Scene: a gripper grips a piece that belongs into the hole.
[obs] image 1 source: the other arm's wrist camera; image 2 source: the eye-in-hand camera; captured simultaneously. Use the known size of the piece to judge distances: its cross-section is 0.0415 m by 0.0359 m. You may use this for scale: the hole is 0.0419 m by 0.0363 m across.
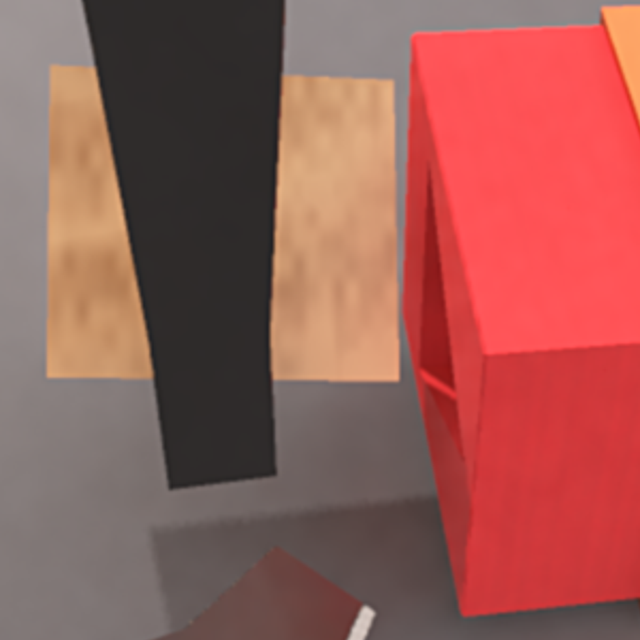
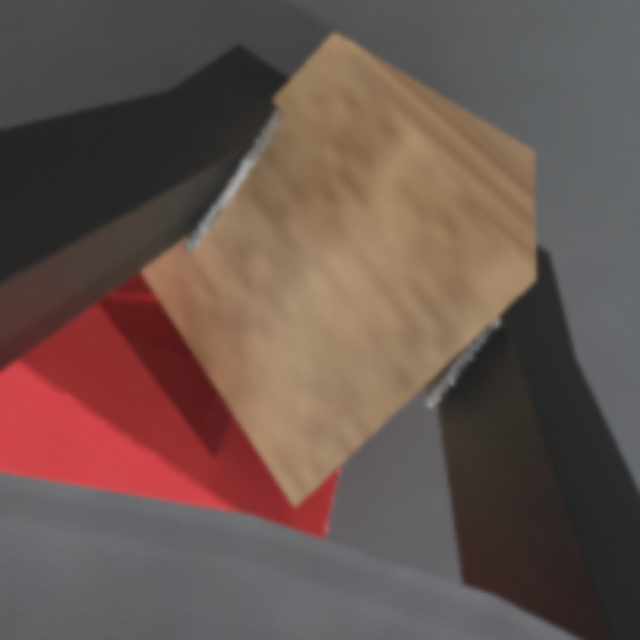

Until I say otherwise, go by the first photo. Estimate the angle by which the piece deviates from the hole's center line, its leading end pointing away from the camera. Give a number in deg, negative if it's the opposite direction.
-1

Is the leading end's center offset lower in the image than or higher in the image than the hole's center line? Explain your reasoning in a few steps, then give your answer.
Leading end at (387, 254), hole at (436, 329)
Gap along the axis ≈ 5.2 mm
Pushed straight in, it lands at (424, 252)
Its miss has a component of 77.8 px up in the image
Scale that way ≈ 7.22 px/mm
Offset = 77.8 / 7.22 = 10.8 mm
So: Higher

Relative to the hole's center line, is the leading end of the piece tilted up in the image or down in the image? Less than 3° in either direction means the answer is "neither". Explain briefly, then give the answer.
Leading end at (387, 254)
30 mm back along its center line: (168, 249)
If it were straight, that would be at (169, 269)
The difference has a component of 20.0 px up in the image
At about 7.4 px/mm, that's 20.0 / 7.4 = 2.7 mm
Its rear end leans asin(2.7 / 30) = 5° that way, so its leading end points down in the image
So: Down

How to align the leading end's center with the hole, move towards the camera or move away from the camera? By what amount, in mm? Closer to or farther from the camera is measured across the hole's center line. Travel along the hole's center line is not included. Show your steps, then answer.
The first photo: leading end at (387, 254), hole at (436, 329)
The second photo: leading end at (261, 360), hole at (182, 328)
Let g be the gap along the axis, d the offset away from the first photo's camera, and s the offset downward in the first photo
s ≈ -10.8 mm
In the first photo it looks 5.9 mm out along the axis: 0.99 g + 0.13 d = 5.9
In the second photo it looks 11.7 mm across the axis (right is positive): 0.64 d - 0.77 s = 11.7
Solving: g = 5.3 mm, d = 5.3 mm
So: Towards, 5.3 mm

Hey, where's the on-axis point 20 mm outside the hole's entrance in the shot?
(290, 340)

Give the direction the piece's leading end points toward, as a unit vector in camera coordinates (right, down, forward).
[0.98, 0.00, 0.19]

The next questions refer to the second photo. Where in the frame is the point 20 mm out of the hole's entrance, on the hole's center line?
(261, 229)

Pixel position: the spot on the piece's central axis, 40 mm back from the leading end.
(446, 173)

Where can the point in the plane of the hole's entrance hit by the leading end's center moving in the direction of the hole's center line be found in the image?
(240, 386)

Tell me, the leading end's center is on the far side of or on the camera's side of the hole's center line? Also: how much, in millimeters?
Camera's side, 2.2 mm

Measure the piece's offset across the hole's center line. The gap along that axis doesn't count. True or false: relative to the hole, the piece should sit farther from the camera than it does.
True
